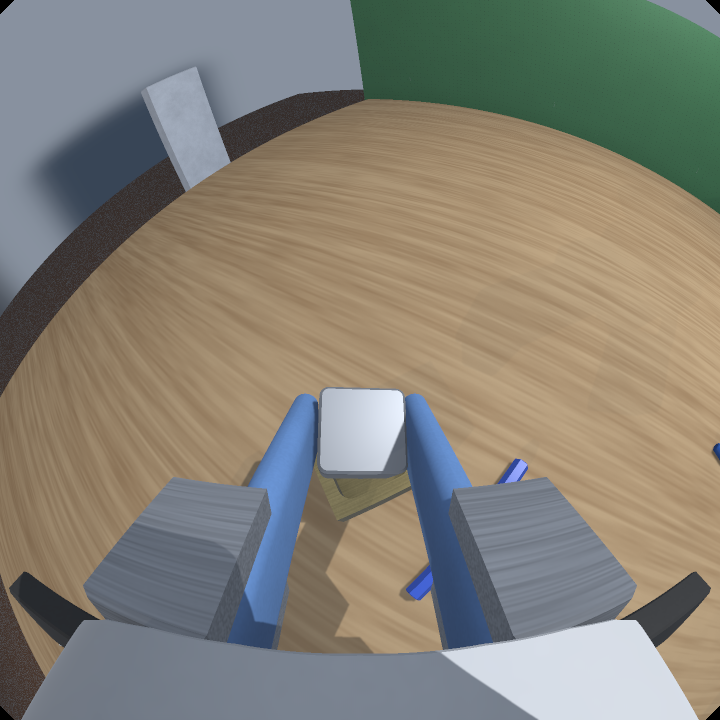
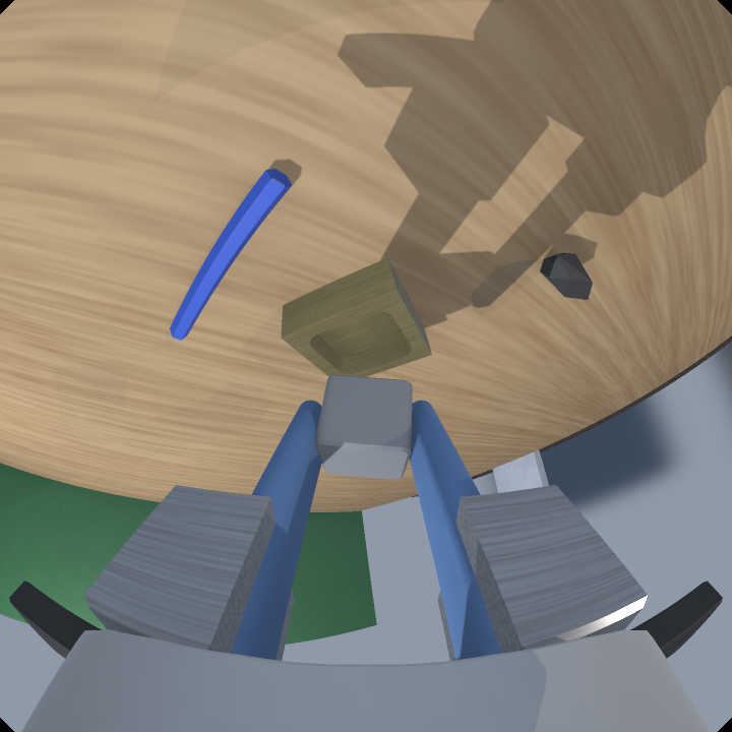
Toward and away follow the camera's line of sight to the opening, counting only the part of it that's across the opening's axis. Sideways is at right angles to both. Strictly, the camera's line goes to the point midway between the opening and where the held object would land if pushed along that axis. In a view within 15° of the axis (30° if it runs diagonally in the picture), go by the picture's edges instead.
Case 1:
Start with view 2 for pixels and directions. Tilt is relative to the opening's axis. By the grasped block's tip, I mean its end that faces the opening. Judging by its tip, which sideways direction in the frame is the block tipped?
Right

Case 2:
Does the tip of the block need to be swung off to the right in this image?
No.

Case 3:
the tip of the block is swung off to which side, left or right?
right

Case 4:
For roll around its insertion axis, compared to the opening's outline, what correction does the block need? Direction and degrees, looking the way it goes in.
Counterclockwise 25°

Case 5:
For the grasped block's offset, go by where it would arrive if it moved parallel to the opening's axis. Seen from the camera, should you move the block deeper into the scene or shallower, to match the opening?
Deeper

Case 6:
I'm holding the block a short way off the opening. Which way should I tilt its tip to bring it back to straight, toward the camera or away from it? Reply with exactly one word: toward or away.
toward

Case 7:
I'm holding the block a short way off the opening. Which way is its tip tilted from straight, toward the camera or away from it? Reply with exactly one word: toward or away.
away

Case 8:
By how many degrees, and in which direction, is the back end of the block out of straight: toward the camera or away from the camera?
8°, toward the camera
